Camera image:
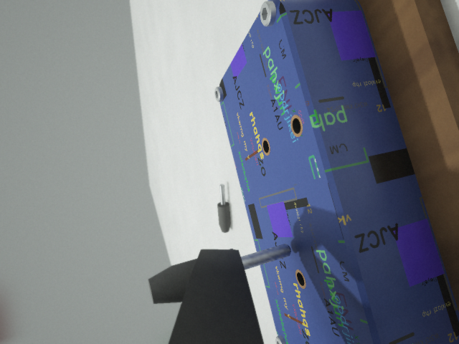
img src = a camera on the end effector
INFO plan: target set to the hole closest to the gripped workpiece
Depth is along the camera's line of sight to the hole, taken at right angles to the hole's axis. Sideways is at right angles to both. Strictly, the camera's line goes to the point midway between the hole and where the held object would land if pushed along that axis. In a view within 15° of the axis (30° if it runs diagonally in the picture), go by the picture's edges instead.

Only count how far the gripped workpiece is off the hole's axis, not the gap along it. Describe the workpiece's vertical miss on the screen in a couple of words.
Too far up
